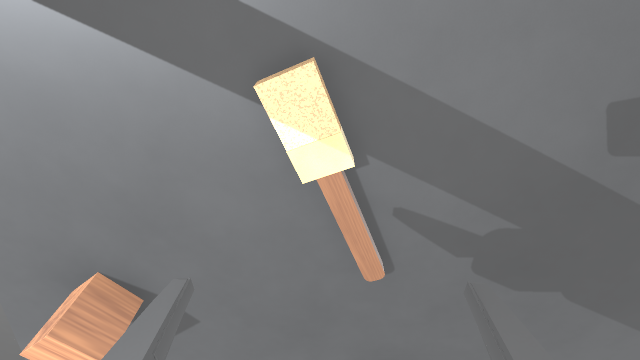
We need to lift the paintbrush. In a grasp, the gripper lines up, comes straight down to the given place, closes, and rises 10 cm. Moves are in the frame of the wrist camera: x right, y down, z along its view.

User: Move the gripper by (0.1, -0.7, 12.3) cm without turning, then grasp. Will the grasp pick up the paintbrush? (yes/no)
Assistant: yes

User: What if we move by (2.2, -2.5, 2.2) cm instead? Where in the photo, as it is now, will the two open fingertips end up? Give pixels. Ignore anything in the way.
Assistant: (262, 210) and (491, 212)
